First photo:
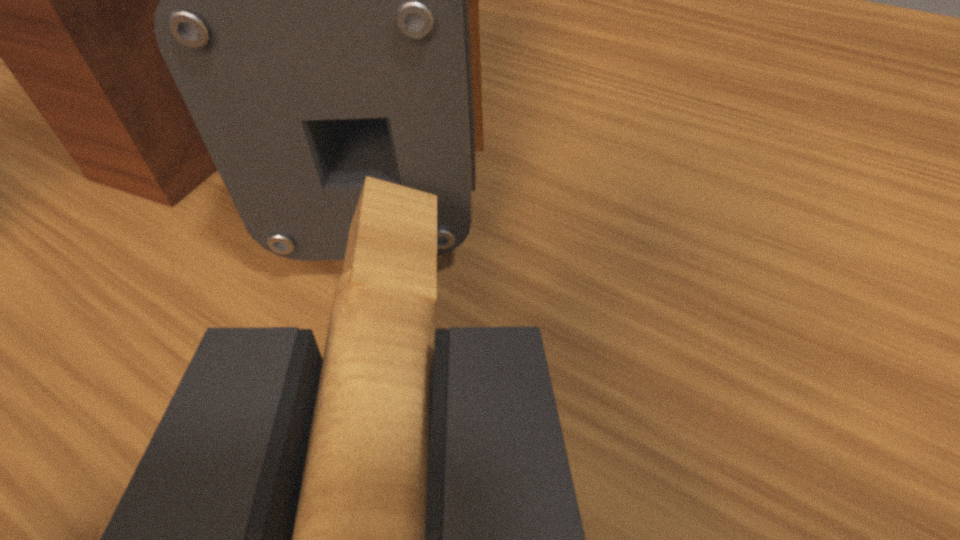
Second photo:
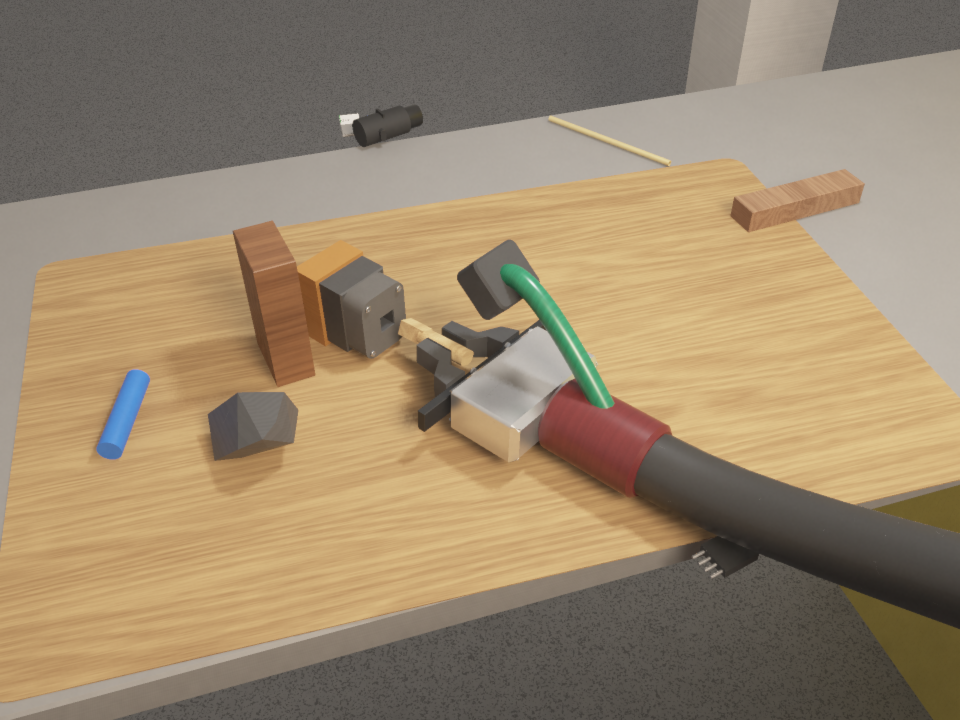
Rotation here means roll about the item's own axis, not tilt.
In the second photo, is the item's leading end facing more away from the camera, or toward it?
away
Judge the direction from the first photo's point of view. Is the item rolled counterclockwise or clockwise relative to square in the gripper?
clockwise
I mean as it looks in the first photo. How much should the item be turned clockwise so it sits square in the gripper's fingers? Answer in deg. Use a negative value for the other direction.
-22
